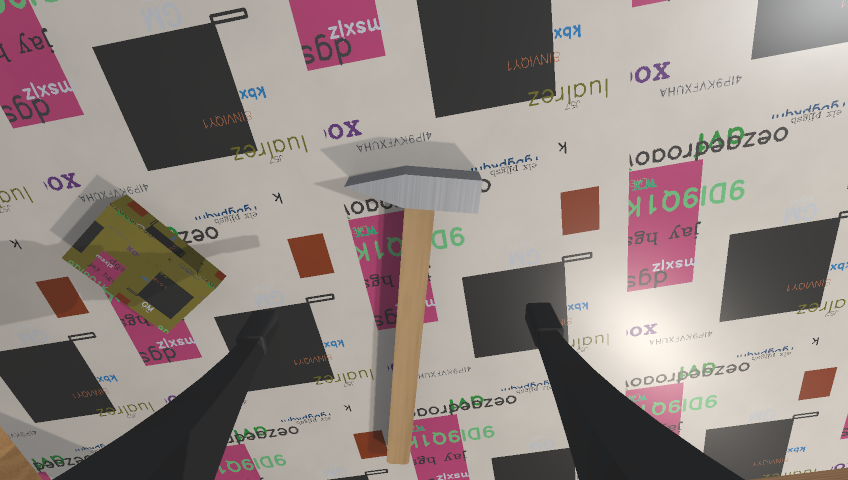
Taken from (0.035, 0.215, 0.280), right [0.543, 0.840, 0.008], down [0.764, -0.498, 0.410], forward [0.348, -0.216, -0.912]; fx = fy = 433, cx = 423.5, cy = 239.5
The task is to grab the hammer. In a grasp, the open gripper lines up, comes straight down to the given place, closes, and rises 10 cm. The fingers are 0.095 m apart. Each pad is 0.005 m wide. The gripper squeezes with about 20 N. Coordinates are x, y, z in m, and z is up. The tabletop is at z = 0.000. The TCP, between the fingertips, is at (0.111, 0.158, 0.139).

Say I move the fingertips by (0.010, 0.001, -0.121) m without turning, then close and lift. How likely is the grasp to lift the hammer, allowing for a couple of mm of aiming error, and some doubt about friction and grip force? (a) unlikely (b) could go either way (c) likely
a
